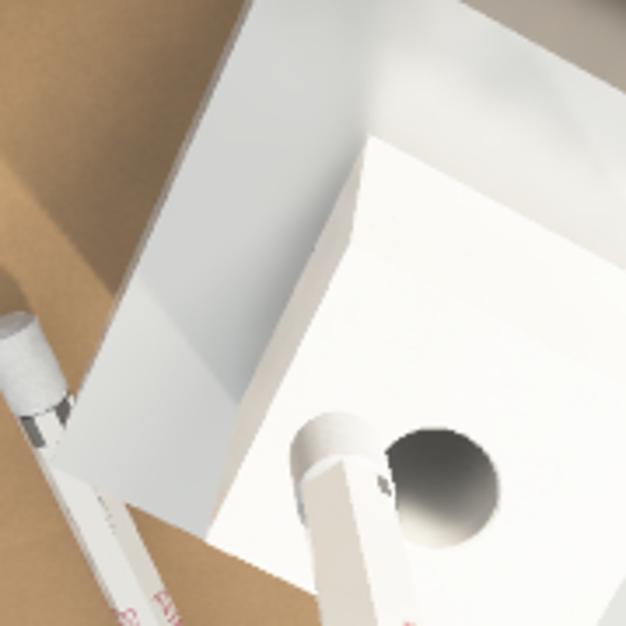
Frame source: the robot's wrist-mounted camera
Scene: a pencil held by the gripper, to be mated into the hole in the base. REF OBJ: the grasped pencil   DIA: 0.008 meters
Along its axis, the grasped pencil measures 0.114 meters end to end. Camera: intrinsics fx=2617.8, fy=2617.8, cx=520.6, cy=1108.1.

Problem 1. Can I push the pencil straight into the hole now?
Not yet. Swing the pencil's tail end 8° left, pivoting on its leading end. Move the pencil 9 mm right and 12 mm to the far side. Then push it straight in.
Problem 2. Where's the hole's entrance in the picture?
[434, 490]
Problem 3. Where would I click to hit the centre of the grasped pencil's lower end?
[335, 453]
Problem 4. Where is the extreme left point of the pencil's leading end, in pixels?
[299, 450]
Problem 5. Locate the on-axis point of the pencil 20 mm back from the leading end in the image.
[355, 550]
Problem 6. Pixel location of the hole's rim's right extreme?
[497, 498]
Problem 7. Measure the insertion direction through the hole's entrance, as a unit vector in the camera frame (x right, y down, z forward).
[0.00, -0.57, 0.82]
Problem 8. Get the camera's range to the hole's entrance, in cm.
25.3 cm
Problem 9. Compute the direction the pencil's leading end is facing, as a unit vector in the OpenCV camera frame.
[-0.13, -0.57, 0.81]
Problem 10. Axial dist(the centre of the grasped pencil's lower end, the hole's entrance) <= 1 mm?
no
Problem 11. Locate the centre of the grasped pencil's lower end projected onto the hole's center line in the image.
[427, 602]
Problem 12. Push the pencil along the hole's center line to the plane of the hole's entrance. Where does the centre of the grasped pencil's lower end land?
[351, 351]
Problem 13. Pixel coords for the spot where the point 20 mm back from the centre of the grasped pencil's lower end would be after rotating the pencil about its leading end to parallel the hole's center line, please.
[321, 548]
